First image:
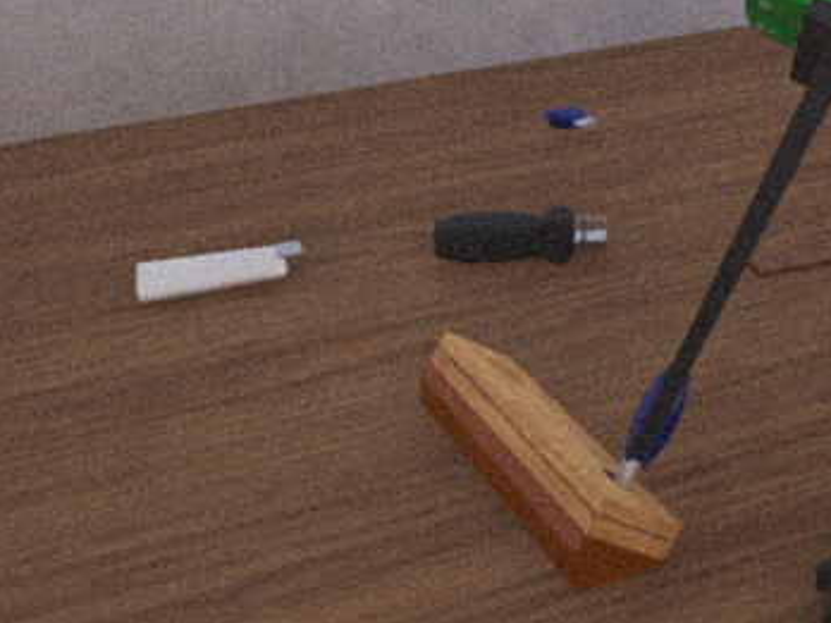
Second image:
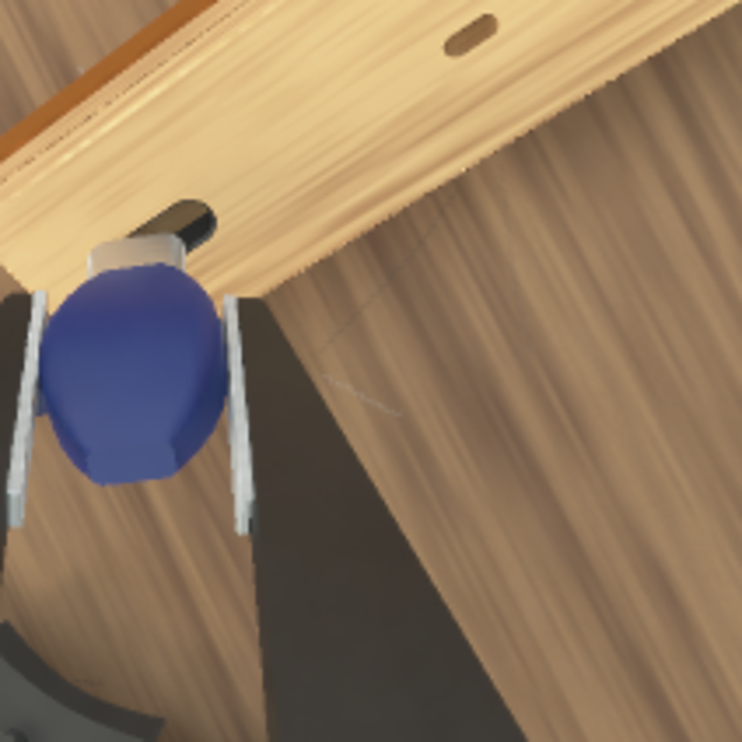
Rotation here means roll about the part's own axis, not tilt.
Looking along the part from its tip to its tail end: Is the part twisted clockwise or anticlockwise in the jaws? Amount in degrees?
11 degrees clockwise
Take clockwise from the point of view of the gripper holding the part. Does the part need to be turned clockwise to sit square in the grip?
yes
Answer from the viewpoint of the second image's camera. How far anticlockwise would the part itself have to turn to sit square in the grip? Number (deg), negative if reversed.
-11
